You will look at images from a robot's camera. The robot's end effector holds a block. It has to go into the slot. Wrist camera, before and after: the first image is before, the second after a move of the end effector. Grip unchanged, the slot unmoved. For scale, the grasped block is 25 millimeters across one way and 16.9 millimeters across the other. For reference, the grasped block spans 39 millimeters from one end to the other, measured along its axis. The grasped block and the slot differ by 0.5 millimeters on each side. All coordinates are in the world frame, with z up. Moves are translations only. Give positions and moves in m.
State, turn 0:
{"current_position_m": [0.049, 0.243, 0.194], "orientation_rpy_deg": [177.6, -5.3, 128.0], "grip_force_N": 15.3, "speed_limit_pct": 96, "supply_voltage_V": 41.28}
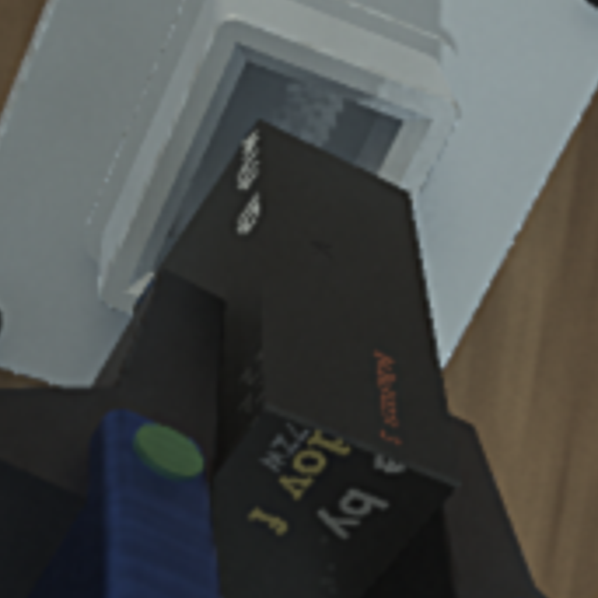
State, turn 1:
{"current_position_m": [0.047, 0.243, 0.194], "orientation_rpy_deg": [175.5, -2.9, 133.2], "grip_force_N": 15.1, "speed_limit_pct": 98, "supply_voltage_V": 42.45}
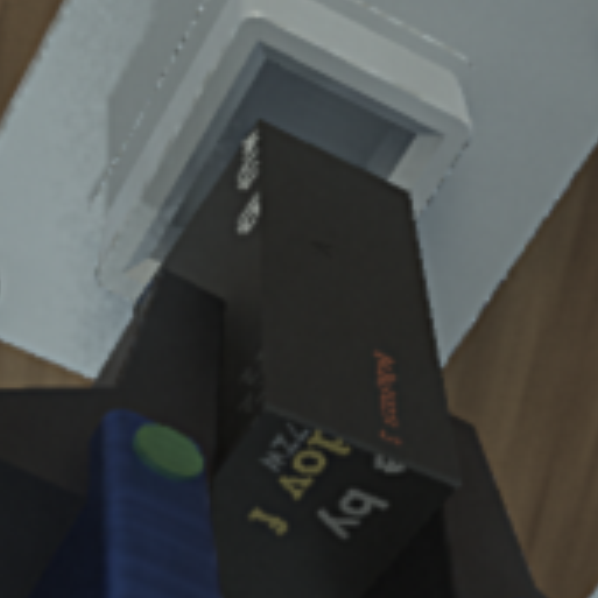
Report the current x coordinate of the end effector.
0.047 m
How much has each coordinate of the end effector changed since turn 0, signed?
[-0.002, 0.000, 0.000]
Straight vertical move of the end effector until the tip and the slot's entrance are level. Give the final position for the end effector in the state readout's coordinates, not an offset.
[0.047, 0.243, 0.186]
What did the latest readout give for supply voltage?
42.45 V
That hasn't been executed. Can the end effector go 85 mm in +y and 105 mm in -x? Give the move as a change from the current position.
[-0.105, 0.085, 0.000]
